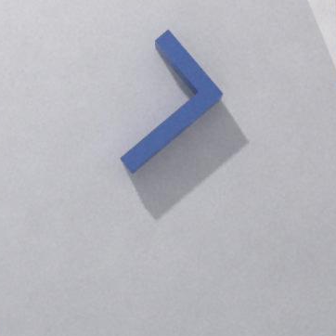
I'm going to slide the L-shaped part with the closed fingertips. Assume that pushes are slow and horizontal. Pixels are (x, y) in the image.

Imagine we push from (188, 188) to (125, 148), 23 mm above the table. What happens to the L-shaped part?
It slides, and turns clockwise by about 20° (seen from above).
